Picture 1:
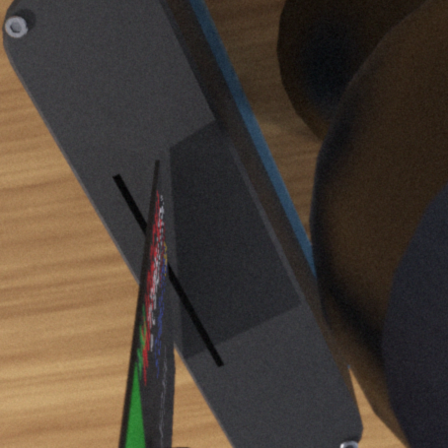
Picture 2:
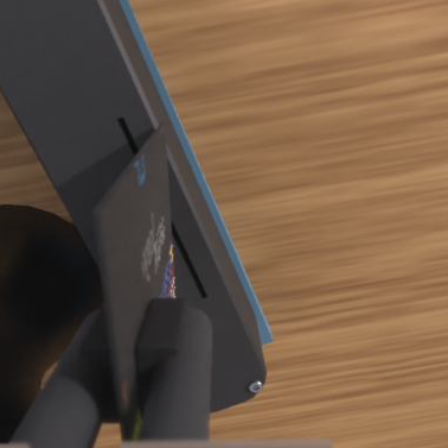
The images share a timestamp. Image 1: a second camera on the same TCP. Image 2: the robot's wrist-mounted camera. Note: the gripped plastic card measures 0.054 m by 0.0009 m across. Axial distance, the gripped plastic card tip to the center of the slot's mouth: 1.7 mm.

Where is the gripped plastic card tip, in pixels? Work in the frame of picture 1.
(166, 272)
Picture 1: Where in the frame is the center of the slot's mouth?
(172, 277)
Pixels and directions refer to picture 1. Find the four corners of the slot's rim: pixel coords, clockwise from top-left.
(113, 179), (120, 175), (223, 363), (216, 365)
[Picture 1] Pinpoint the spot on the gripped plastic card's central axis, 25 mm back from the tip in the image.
(160, 343)
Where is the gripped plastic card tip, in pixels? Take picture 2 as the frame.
(169, 225)
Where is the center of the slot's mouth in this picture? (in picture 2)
(165, 215)
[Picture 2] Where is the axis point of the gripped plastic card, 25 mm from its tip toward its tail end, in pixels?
(162, 256)
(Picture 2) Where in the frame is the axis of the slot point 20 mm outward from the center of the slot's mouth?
(159, 237)
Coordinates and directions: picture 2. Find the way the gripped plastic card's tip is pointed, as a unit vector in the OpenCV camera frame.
[-0.03, -0.43, 0.90]
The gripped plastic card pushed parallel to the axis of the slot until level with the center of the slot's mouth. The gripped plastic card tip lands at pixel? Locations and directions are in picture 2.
(170, 223)
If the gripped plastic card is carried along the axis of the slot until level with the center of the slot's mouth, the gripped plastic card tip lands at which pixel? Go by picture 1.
(166, 267)
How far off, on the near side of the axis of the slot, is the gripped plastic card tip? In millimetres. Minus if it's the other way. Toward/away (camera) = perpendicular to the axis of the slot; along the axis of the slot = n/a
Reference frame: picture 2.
-2.0
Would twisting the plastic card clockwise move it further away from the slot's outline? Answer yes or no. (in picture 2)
Yes
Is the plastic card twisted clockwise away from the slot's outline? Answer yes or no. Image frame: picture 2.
Yes
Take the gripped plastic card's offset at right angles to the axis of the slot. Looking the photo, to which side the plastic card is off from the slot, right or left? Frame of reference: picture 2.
Right
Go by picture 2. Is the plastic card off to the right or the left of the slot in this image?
The right
